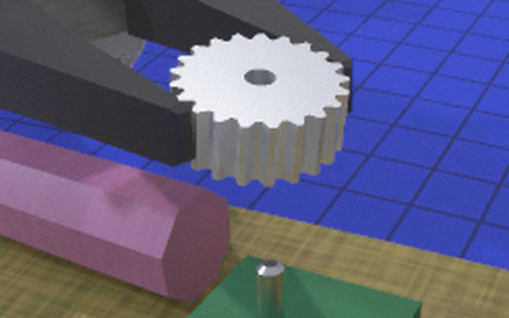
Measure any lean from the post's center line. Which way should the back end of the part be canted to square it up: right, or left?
It should be canted left.

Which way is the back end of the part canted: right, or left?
It's canted right.

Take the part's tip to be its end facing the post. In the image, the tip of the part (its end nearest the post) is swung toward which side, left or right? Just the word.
left

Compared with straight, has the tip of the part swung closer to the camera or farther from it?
farther

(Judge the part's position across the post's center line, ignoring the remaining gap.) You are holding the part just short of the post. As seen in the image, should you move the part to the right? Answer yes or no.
Yes
